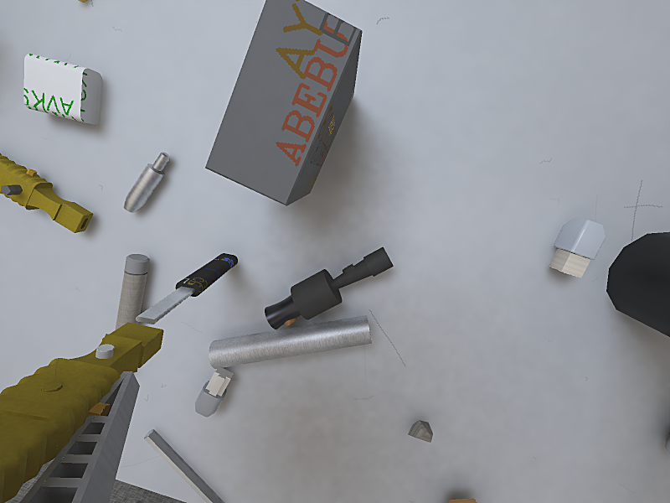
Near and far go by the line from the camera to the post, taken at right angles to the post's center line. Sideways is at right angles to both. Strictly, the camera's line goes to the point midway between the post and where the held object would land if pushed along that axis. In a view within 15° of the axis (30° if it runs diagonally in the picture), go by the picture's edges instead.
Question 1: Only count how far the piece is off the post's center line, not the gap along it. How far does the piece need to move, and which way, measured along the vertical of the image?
4.1 mm toward the top
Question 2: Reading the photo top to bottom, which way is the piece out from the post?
Toward the bottom
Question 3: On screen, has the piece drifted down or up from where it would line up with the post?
Down
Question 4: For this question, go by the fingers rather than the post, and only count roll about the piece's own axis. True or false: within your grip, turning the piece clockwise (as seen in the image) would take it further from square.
True
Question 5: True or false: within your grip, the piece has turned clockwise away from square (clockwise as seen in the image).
True
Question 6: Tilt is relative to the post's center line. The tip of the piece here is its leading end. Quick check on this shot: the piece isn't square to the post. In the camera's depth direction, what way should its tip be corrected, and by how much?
Toward the camera, 5°
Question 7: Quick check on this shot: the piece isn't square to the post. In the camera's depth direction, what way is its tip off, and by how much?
Away from the camera, 5°
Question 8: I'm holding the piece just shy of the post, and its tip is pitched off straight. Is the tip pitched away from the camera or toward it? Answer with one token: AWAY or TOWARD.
AWAY
